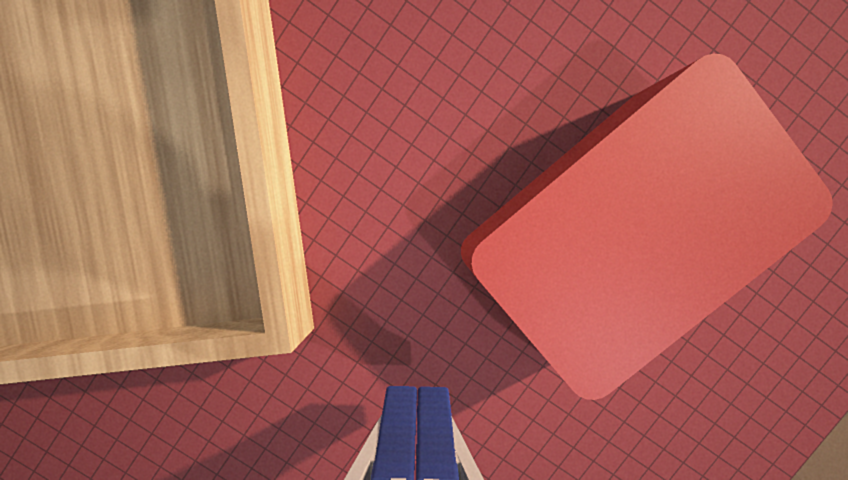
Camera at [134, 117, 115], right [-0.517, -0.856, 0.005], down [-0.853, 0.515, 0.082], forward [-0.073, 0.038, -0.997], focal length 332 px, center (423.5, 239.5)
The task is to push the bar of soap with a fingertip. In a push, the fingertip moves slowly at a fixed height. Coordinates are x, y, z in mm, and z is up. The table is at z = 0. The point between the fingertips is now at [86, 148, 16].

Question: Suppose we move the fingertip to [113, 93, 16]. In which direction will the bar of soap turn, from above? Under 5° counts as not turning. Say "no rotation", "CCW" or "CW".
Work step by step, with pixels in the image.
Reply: The push goes from [417, 398] to [526, 231].
In the image, it goes mostly up.
The center of mass is at [622, 231]. Projected to the push's height, it's at [628, 231].
The push's line passes left of the center of mass.
Pushing up, left of the center of mass, turns it clockwise.
Answer: CW
